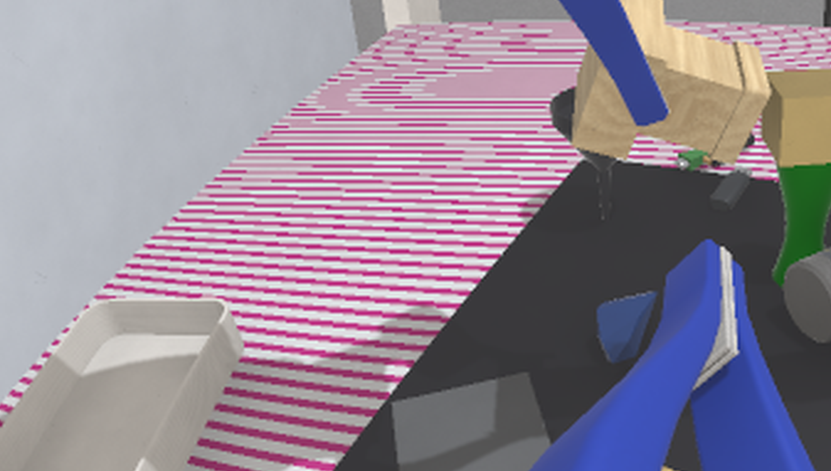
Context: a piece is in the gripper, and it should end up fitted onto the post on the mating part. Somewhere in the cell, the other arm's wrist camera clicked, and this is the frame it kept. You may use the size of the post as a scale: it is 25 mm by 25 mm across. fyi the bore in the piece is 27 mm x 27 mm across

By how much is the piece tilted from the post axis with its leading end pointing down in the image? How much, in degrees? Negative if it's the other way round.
19.3
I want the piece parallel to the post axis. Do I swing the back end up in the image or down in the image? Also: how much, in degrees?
19.3° down
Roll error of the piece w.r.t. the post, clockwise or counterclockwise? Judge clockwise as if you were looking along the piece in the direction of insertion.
Clockwise
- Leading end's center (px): (745, 105)
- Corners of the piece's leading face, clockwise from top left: (758, 45), (772, 93), (732, 167), (723, 115)
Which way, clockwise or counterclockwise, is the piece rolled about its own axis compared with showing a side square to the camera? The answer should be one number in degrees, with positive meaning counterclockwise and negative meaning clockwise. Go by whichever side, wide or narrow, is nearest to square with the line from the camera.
-29.7
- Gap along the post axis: 7.5 mm
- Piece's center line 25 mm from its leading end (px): (678, 85)
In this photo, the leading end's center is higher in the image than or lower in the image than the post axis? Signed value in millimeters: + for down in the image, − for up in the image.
-5.1
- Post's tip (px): (771, 118)
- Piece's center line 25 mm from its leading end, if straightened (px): (674, 110)
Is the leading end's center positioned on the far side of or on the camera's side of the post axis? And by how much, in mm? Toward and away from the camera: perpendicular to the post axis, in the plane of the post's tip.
Unclear from this view: probably between 0.0 mm and 13.0 mm to the far side. I'd look again from closer, or from another side.
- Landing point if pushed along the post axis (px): (766, 103)
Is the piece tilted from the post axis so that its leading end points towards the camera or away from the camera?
Away
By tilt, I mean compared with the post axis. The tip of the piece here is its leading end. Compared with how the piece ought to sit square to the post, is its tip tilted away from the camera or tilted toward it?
Away from the camera
